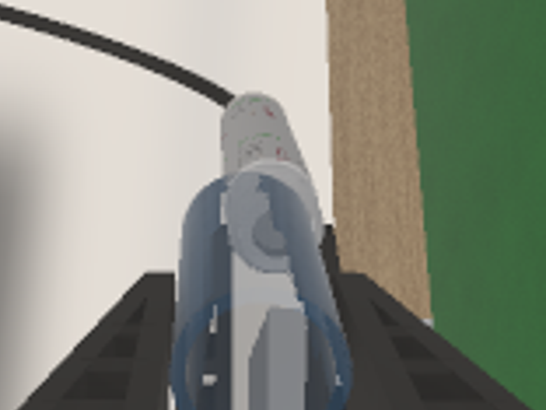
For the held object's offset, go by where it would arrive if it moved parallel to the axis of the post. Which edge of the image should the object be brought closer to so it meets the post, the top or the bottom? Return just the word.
bottom
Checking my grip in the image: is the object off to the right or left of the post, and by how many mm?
Left, 4.9 mm
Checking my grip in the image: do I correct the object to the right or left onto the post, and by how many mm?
Right, 4.9 mm
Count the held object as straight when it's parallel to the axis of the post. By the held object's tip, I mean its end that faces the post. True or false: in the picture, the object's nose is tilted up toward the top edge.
True
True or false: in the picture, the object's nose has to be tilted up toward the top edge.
False
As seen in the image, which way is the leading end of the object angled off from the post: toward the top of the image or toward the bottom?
top
